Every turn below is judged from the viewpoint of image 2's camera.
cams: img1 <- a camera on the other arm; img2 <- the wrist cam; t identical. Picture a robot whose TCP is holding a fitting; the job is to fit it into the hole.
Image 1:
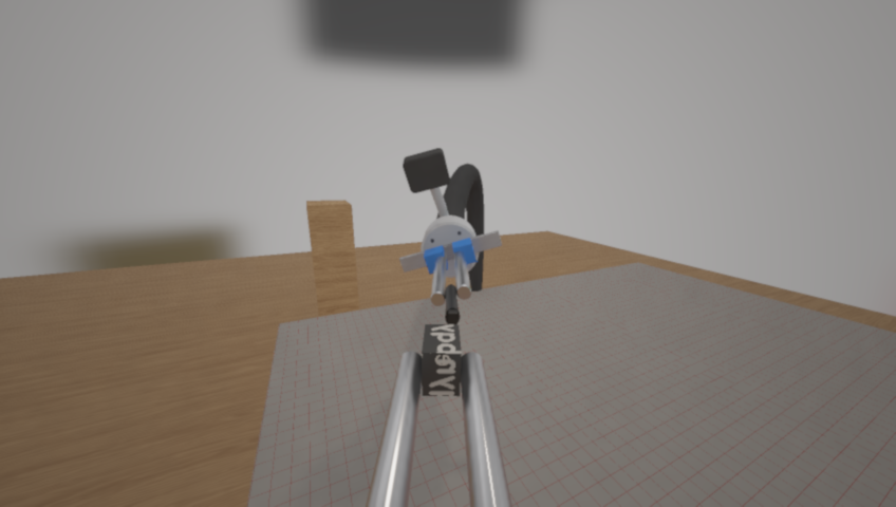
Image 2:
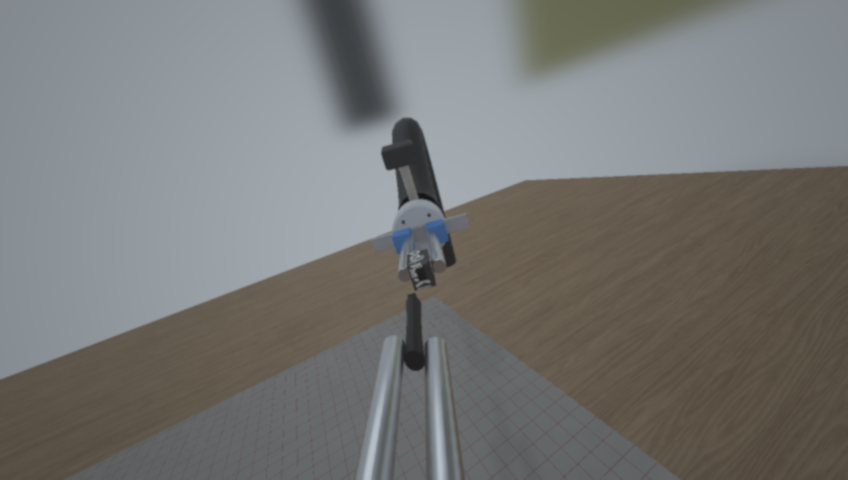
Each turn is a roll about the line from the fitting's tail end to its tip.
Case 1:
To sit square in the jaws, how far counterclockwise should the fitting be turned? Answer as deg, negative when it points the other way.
-18
